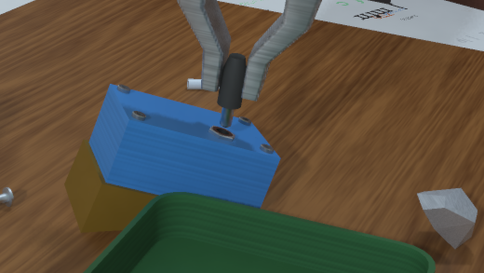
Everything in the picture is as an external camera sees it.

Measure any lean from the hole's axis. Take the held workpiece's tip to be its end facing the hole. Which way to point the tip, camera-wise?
Toward the camera.

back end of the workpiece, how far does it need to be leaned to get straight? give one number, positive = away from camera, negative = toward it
+9°

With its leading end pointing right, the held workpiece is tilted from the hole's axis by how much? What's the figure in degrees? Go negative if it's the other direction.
10

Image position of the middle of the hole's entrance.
(222, 131)

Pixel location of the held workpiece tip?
(225, 125)

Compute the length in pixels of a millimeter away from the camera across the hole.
0.6

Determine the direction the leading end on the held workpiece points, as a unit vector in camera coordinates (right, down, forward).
[-0.13, 0.93, 0.35]

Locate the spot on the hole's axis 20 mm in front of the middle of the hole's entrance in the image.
(238, 92)

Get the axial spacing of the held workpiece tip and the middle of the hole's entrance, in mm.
2.8

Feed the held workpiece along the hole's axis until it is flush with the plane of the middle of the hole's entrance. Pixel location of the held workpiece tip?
(223, 131)

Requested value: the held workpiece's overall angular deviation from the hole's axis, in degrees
14

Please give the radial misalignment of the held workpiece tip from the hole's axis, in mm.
0.8
